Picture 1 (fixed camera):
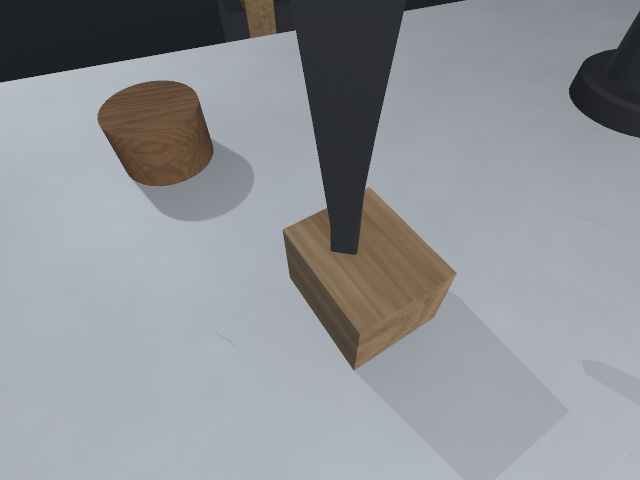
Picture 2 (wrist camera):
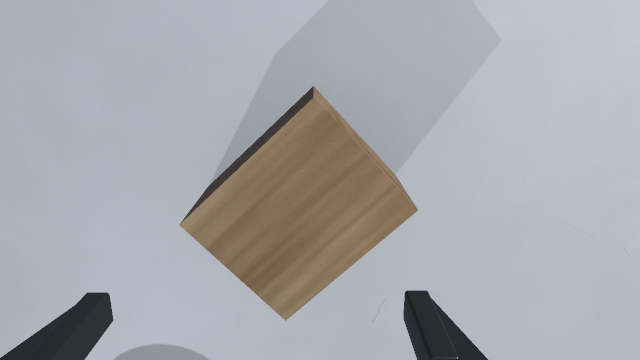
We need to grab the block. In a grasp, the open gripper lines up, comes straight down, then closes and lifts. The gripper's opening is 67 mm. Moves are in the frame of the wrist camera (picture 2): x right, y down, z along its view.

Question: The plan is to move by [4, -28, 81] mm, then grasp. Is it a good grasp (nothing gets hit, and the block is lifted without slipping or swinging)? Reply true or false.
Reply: false

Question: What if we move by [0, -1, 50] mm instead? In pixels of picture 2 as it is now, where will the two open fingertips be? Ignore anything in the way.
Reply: [180, 262] and [376, 261]

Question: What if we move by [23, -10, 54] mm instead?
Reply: [250, 233] and [440, 232]

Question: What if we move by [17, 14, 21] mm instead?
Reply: [208, 335] and [448, 333]
